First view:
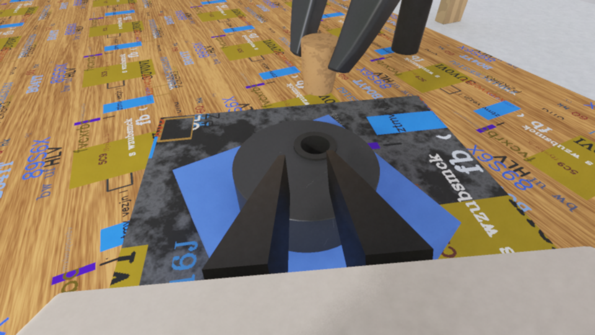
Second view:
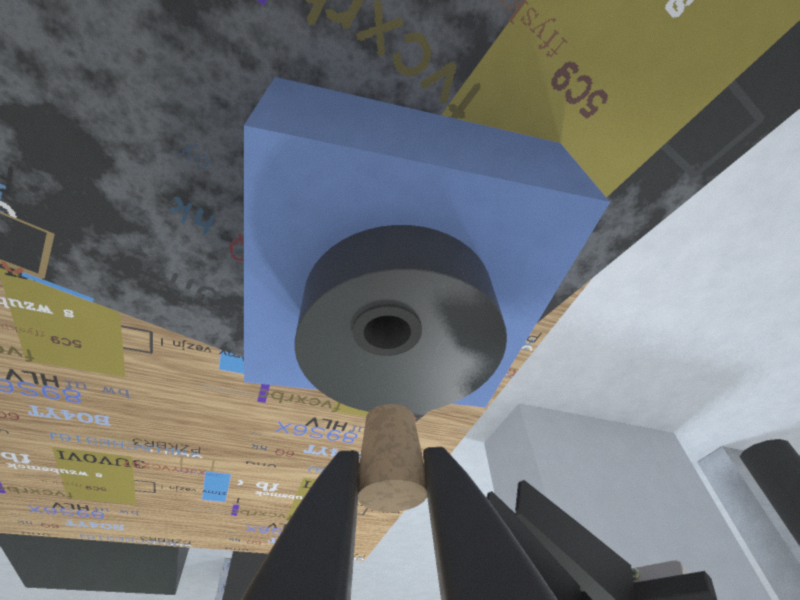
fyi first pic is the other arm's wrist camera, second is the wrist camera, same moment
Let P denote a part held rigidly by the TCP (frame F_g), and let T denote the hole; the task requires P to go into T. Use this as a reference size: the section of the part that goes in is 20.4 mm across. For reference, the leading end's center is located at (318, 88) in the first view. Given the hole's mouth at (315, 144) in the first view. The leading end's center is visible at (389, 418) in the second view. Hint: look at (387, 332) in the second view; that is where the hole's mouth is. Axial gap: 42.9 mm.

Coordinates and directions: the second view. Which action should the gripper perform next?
It's lined up and straight, so guide it straight in.
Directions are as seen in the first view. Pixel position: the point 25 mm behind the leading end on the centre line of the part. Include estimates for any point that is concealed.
(320, 46)
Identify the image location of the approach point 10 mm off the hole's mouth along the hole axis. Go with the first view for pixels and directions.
(315, 132)
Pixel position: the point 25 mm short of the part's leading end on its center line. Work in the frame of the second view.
(392, 487)
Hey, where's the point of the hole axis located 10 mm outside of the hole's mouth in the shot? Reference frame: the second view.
(387, 350)
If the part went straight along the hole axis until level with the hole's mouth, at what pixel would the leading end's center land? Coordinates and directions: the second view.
(387, 332)
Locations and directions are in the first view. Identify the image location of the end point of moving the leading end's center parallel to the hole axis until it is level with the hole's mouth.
(315, 144)
